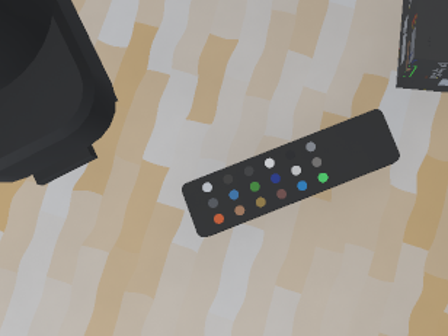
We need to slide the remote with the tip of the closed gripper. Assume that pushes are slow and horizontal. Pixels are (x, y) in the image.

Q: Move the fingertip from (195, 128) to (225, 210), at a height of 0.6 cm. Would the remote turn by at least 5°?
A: Yes.
